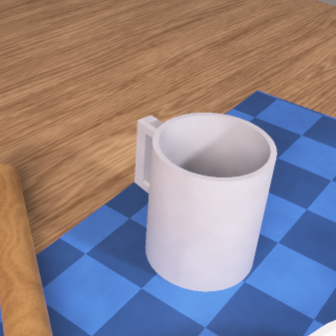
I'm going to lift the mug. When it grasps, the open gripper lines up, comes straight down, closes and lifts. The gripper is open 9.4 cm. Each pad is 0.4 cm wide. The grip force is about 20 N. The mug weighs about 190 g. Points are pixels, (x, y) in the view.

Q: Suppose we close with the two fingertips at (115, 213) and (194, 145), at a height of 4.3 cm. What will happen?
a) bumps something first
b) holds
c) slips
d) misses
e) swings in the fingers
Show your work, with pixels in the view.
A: Way in: clear.
The fingers overlap it by 4.2 cm from their tips.
Width at the pads: 3.3 cm
Once gripped, the pads press on it head-on.
Weight: about 190 g
Center of mass: (198, 202), 3.0 cm horizontally from the middle of where it's gripped
The pads can hold that.
Answer: b
